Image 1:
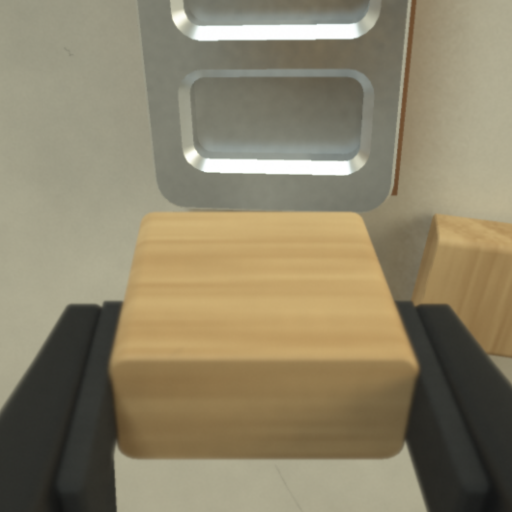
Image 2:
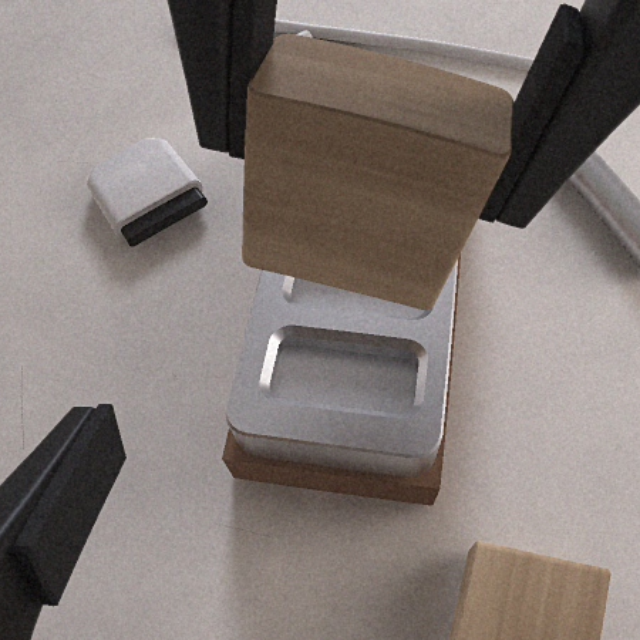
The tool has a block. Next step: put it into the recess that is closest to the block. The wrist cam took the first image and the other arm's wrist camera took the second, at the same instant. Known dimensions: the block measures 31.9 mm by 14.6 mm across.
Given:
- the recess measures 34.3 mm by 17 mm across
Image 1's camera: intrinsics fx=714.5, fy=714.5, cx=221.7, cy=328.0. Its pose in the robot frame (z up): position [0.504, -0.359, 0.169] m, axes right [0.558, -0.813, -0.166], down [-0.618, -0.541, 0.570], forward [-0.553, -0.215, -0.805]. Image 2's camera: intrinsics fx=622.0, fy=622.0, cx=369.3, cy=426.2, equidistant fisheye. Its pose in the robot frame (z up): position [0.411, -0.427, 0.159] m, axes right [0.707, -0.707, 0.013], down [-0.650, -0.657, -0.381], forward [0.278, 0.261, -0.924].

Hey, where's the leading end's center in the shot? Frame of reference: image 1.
(251, 256)
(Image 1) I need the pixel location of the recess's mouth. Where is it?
(274, 123)
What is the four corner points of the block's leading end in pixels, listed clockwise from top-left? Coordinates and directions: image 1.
(139, 210), (365, 210), (354, 298), (145, 298)
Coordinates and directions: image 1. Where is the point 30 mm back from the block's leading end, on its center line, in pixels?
(260, 383)
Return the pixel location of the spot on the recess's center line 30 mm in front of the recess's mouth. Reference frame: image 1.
(254, 185)
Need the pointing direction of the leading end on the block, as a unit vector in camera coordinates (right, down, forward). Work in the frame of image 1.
[0.00, -0.56, 0.83]
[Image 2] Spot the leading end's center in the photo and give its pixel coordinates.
(345, 254)
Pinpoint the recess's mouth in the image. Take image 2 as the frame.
(344, 369)
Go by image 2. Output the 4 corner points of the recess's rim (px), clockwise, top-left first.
(279, 330), (420, 347), (413, 412), (265, 393)
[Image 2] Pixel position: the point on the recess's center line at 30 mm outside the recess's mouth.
(340, 297)
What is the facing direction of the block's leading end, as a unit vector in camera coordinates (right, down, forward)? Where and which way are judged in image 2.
[-0.18, 0.37, 0.91]
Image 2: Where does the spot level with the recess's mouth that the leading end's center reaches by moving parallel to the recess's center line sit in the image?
(349, 383)
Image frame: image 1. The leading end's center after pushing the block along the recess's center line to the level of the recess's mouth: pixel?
(283, 140)
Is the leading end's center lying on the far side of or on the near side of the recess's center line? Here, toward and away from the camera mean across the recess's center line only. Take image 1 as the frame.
Far side
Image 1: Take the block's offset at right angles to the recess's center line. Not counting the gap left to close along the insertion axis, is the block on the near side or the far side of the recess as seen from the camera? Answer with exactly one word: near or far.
far
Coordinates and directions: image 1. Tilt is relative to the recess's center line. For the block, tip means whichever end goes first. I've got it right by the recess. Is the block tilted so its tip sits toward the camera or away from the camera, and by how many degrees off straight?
Tip away from the camera, 4°
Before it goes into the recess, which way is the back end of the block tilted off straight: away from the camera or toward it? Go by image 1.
The back end is tilted 4° toward the camera.
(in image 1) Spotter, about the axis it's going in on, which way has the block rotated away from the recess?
Clockwise
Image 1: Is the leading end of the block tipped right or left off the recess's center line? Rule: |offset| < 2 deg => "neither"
Left
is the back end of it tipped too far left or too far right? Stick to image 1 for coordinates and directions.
right
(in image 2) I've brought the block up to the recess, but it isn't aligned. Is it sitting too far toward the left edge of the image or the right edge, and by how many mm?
The right edge, 1.1 mm
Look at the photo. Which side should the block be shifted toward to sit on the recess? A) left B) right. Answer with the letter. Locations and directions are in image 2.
A
